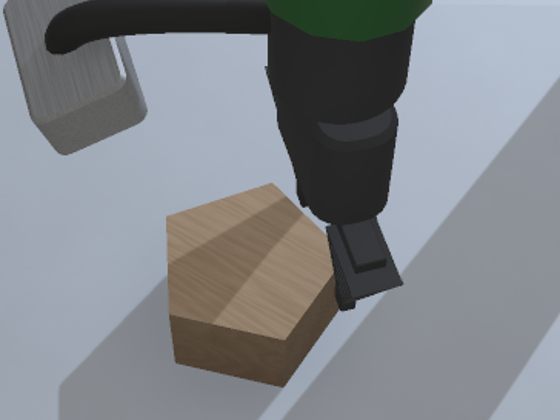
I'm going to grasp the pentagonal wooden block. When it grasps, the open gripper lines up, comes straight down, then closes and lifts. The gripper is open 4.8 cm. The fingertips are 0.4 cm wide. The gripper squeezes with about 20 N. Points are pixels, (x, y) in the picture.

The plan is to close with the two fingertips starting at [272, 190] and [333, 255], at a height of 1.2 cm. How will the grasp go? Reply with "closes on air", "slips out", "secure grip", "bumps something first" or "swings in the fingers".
closes on air
